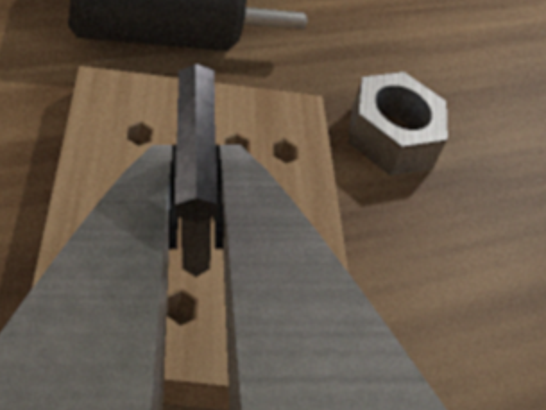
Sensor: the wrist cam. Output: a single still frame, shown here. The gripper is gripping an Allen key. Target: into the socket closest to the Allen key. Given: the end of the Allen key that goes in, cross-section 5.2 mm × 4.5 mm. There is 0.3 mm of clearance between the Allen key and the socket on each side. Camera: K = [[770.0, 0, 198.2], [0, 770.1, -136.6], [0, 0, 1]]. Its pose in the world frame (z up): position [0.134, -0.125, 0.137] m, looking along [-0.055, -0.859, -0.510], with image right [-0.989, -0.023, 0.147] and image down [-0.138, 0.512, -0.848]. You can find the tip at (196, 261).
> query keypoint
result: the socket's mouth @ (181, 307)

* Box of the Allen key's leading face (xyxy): [181, 246, 210, 277]
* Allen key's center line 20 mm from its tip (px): (196, 193)
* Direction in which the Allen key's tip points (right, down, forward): [0.00, 0.80, 0.60]
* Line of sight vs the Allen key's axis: 26°
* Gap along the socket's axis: 14.2 mm
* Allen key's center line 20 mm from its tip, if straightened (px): (216, 181)
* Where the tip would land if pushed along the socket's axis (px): (183, 310)
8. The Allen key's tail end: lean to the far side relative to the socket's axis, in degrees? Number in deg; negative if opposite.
-8
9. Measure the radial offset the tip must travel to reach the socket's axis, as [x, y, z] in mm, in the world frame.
[0.4, -0.6, 0.0]
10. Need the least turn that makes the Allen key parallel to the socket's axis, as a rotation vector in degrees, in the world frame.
[6, -8, 0]
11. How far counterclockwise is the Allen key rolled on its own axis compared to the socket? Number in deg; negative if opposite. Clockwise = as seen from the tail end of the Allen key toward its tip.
2
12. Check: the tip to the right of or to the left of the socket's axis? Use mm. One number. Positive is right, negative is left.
0.5
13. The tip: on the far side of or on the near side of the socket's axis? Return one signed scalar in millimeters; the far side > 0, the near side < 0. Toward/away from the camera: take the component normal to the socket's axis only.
-0.5
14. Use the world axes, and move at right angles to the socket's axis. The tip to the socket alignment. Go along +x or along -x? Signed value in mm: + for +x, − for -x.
0.4
